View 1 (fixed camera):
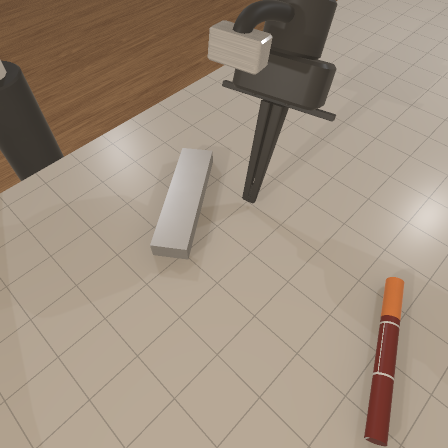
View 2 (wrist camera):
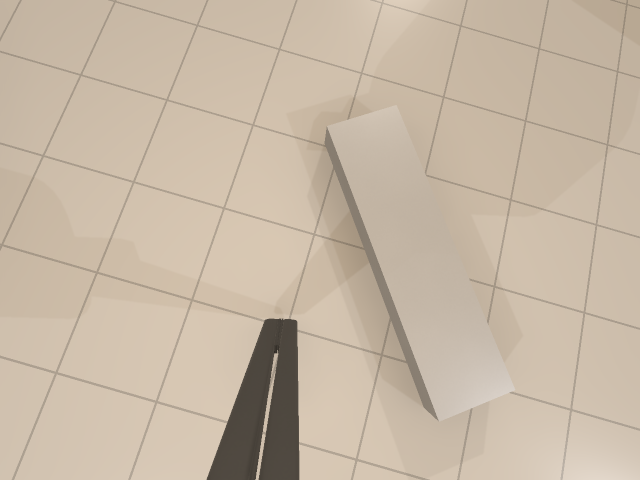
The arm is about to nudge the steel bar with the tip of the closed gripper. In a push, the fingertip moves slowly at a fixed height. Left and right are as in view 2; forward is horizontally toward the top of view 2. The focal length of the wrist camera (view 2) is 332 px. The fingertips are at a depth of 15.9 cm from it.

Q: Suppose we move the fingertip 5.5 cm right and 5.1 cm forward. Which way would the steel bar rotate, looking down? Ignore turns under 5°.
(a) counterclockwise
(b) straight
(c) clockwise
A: c
